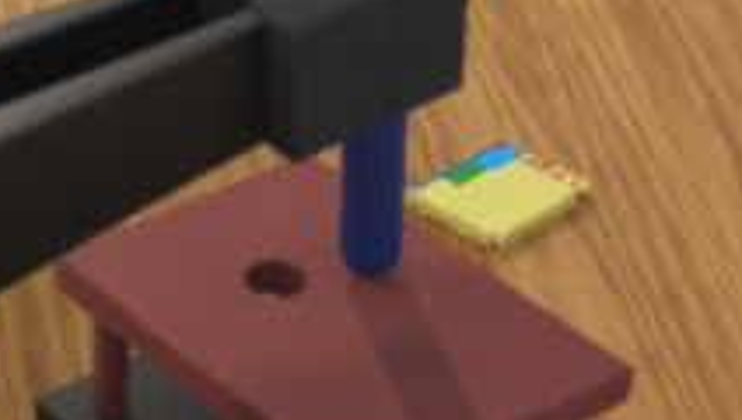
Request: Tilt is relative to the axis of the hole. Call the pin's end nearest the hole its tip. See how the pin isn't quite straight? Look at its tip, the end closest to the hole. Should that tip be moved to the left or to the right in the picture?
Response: Left
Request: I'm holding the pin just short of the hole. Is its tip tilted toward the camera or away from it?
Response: Away from the camera.
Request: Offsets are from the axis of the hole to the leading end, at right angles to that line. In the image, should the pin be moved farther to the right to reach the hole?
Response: No
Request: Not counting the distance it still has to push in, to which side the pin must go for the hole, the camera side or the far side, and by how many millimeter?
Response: To the camera side, 3.0 mm.
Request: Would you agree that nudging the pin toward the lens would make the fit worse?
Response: No
